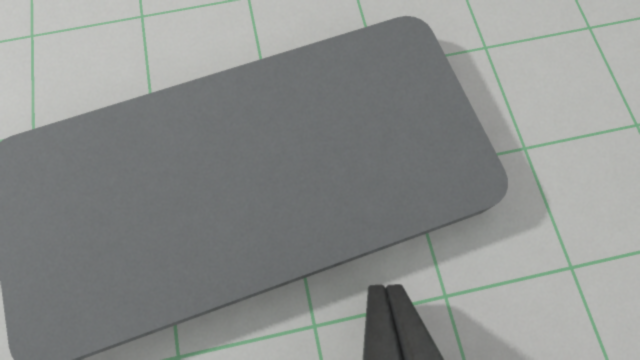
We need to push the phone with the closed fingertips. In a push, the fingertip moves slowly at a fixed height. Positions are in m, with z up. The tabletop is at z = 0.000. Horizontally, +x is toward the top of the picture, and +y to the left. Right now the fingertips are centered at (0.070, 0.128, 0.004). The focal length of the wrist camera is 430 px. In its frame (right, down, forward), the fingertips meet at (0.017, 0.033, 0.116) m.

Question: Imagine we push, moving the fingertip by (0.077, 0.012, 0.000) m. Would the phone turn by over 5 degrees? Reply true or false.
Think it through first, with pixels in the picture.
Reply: The push goes from (383, 301) to (335, 54).
In the picture, it goes mostly up.
The center of mass is at (247, 174).
The push's line passes right of the center of mass.
Pushing up, right of the center of mass, turns it counterclockwise.
Answer: true
